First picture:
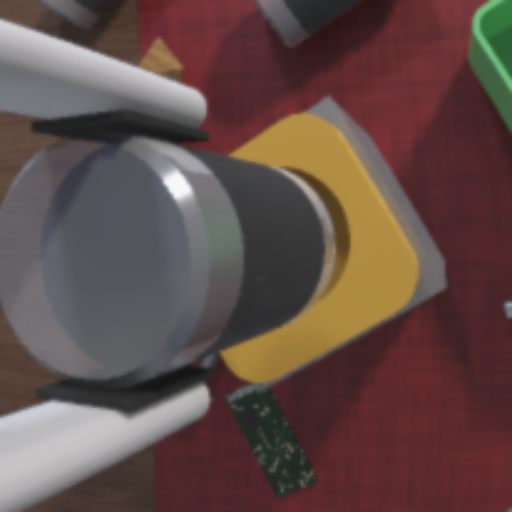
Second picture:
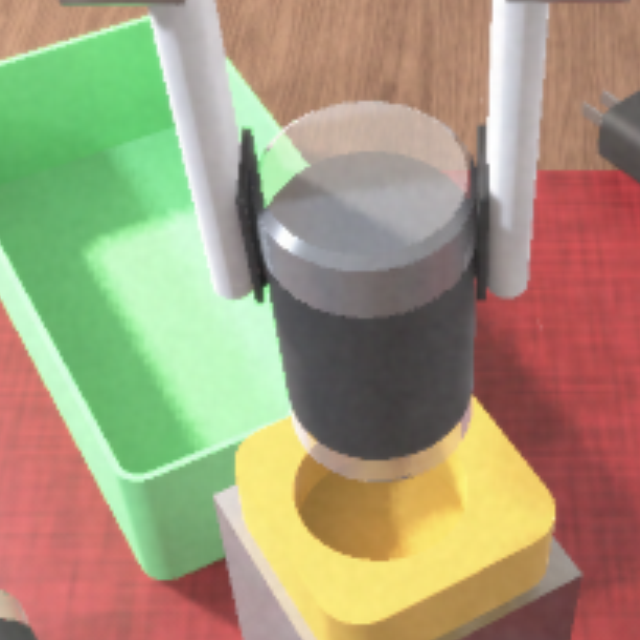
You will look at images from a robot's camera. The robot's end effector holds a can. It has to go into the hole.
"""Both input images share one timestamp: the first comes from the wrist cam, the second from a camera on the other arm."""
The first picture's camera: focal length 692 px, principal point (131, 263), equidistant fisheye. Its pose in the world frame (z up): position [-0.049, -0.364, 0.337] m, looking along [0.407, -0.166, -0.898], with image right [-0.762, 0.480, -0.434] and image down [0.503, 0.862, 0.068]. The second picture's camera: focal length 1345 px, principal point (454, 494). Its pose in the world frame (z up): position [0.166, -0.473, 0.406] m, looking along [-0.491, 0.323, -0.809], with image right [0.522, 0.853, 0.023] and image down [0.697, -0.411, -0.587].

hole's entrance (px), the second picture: (380, 487)
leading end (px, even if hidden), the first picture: (257, 247)
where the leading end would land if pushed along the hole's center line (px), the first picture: (283, 243)
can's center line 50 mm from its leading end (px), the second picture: (371, 265)
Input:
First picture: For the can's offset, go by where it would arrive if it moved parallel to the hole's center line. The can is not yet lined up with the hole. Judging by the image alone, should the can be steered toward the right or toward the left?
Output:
Toward the left
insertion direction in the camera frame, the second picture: [-0.02, 0.59, 0.81]
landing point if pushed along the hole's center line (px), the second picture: (384, 481)
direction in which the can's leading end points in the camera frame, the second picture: [0.00, 0.51, 0.86]
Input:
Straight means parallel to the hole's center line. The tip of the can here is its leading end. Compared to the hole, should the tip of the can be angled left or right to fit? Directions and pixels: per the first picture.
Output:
Left.
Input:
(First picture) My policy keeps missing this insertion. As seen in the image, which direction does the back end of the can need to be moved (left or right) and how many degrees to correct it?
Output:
Right, 5.6 degrees
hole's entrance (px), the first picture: (277, 240)
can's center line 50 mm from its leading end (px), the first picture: (160, 255)
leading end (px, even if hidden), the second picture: (382, 409)
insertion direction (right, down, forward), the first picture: [0.43, -0.07, 0.90]
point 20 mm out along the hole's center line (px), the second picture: (378, 435)
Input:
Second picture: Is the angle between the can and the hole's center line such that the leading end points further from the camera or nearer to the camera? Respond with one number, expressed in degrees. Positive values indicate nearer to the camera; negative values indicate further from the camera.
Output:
-5.5
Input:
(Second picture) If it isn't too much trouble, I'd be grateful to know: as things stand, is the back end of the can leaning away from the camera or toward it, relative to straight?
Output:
Toward
